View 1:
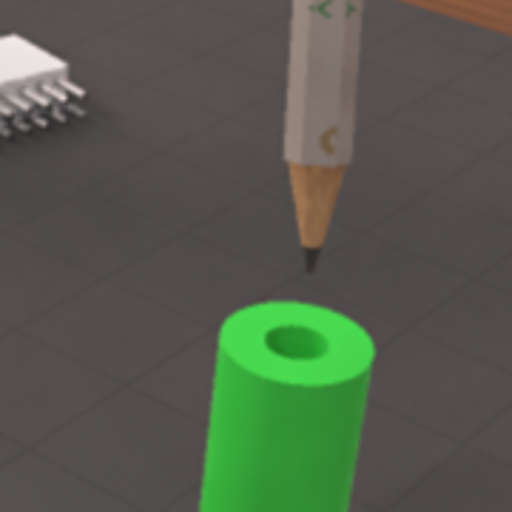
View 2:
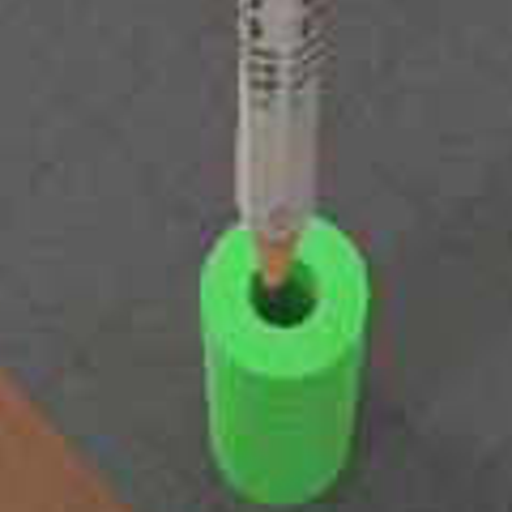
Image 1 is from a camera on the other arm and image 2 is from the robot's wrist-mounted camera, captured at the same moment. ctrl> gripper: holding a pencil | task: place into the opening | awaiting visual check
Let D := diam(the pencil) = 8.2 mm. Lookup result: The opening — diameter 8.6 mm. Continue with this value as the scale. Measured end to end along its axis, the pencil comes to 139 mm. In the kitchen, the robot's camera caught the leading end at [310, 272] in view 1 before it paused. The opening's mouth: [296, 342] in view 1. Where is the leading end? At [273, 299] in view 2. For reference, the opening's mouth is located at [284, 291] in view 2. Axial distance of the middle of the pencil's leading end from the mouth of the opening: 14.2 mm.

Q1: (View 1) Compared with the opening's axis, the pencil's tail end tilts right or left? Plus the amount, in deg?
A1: 4° left
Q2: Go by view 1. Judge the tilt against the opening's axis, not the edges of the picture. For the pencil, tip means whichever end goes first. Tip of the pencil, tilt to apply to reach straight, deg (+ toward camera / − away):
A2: -17°
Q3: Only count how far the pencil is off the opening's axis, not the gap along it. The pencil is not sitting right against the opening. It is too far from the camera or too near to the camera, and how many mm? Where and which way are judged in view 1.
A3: Too near to the camera, by 7 mm.
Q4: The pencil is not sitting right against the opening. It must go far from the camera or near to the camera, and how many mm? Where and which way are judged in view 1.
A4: Far from the camera, by 7 mm.
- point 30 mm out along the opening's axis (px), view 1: [326, 133]
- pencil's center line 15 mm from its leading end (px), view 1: [318, 151]
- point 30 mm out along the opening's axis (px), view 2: [287, 179]
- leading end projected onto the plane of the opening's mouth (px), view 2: [272, 346]
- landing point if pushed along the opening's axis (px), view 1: [296, 369]
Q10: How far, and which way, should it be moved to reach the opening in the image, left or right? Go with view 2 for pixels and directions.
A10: 1 mm right
